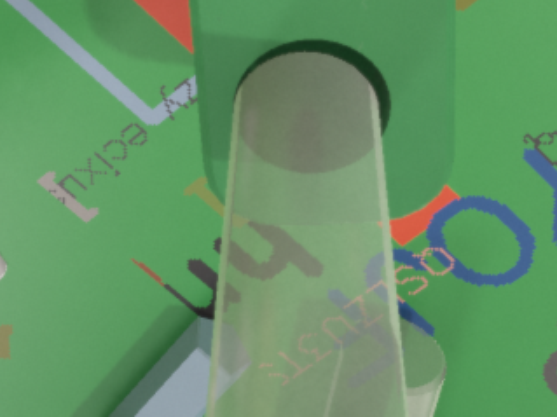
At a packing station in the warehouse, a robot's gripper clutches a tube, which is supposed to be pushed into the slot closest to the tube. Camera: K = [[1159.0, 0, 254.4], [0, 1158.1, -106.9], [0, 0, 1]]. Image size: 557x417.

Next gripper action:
Tilt the tube's tail end 2.2° to the near side, pivoting on its leading end. Shift the tube 1 mm right. Then slide it straight in.

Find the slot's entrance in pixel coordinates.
(311, 108)

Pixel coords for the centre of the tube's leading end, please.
(306, 109)

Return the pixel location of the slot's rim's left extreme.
(233, 112)

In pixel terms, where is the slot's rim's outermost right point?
(390, 103)

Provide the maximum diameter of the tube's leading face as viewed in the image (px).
129 px

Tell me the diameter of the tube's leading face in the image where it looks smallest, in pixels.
106 px

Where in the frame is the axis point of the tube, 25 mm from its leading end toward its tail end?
(306, 220)

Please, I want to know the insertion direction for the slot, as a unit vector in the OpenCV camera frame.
[0.01, -0.38, 0.92]

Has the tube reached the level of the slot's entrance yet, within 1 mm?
Yes

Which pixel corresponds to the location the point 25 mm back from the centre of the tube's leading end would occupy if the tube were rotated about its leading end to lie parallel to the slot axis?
(312, 214)
